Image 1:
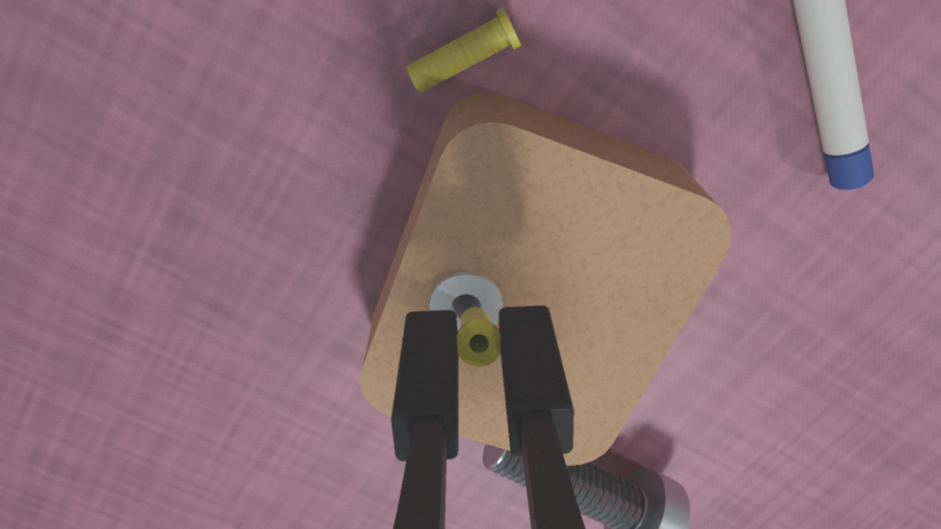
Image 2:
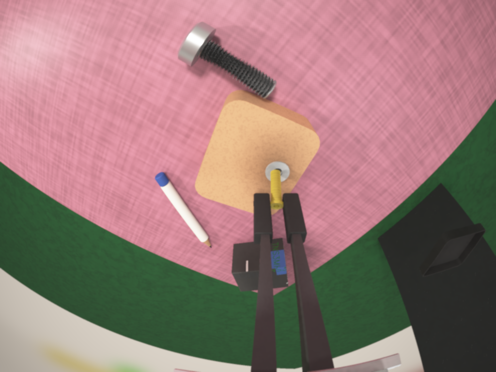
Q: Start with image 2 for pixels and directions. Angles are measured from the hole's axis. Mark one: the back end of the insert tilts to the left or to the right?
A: left

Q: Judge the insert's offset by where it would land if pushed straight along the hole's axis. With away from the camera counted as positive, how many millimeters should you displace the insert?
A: 2.7 mm

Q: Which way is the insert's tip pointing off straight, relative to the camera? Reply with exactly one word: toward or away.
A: toward

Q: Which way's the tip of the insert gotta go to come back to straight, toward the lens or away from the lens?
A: Away

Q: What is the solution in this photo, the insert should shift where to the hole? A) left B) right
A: B

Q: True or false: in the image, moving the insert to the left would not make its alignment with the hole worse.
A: False
